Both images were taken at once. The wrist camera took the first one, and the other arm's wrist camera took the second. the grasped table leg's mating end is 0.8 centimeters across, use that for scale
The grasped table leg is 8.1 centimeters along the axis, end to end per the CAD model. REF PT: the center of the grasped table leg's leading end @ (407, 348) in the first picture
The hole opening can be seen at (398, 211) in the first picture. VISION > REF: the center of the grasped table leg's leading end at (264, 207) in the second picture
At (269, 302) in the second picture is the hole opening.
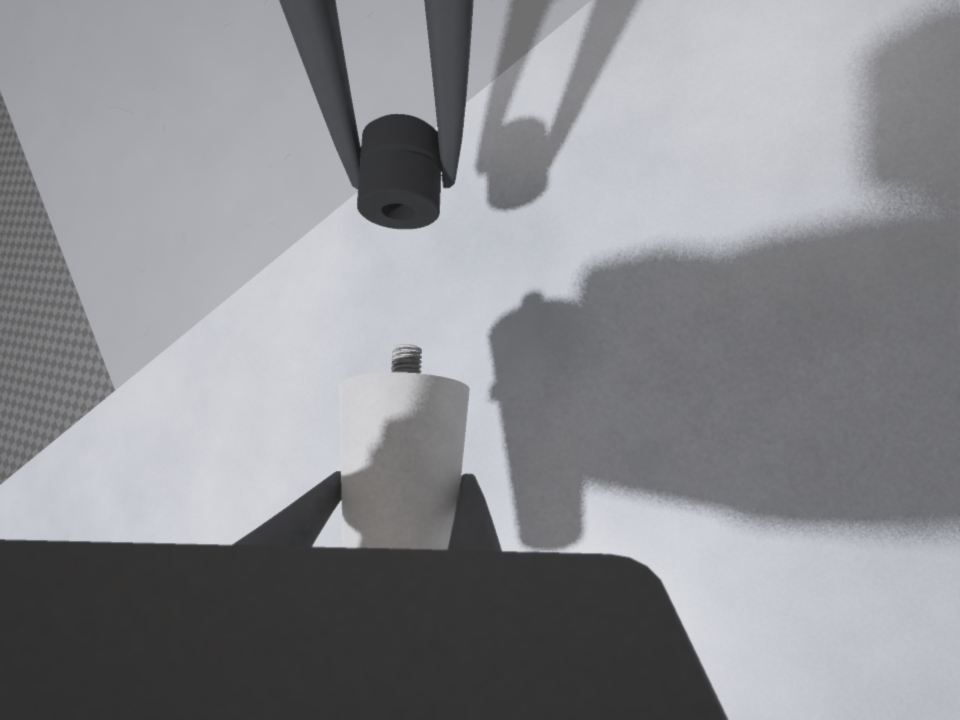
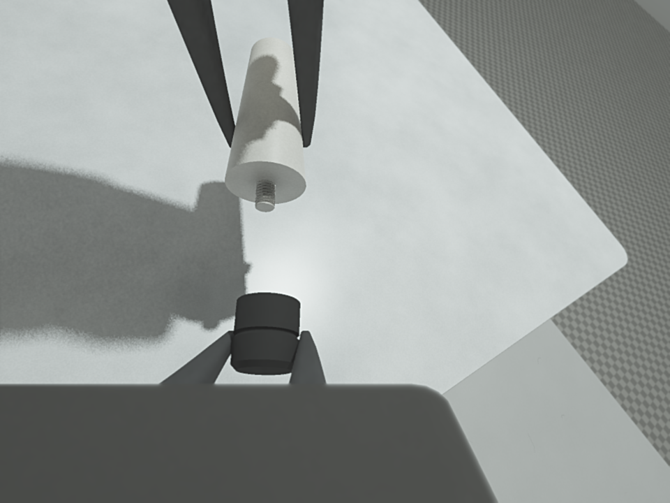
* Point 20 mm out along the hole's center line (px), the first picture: (394, 280)
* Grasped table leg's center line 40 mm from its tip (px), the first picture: (400, 507)
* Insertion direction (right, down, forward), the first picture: [0.02, -0.97, 0.24]
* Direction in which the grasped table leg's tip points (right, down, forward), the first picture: [0.00, -0.96, 0.28]
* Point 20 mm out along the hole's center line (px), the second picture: (272, 251)
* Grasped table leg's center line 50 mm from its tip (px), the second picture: (270, 108)
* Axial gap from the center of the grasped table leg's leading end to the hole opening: 38.8 mm
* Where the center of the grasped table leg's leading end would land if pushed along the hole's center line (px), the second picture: (256, 301)
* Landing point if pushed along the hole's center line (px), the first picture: (414, 211)
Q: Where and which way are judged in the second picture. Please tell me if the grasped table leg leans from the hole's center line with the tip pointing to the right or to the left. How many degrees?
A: Right, 1.5°
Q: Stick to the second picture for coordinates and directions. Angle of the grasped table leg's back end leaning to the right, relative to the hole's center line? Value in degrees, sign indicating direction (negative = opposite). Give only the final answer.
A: -1.5
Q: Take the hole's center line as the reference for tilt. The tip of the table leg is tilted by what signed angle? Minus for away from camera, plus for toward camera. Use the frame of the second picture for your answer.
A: -2.0°
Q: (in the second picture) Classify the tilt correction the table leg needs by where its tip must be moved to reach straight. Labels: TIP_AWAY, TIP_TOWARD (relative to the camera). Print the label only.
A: TIP_TOWARD
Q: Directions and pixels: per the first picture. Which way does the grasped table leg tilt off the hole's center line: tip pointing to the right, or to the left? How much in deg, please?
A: Left, 0.6°
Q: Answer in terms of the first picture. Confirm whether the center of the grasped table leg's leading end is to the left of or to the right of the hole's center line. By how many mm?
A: Right, 4.2 mm
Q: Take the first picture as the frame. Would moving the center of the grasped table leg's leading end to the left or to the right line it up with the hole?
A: Left
